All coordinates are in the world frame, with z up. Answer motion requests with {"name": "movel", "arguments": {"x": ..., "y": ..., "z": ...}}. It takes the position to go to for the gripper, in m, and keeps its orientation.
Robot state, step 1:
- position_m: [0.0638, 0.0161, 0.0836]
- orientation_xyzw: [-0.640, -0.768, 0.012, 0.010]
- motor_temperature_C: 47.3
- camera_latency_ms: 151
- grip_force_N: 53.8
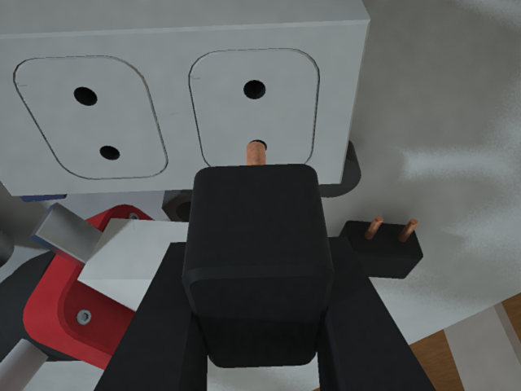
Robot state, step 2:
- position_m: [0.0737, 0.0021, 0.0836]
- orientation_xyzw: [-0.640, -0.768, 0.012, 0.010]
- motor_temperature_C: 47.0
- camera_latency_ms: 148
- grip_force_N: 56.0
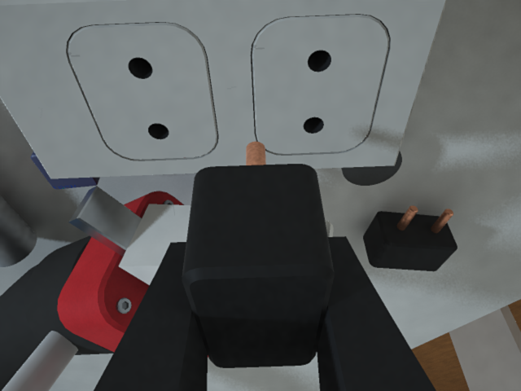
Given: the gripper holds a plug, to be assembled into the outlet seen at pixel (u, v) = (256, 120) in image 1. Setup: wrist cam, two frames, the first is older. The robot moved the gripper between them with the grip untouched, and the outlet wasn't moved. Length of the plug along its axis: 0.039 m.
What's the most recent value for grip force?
56.0 N
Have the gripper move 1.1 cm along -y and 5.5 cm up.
{"name": "movel", "arguments": {"x": 0.0737, "y": -0.0089, "z": 0.1386}}
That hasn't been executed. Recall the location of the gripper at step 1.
[0.0638, 0.0161, 0.0836]
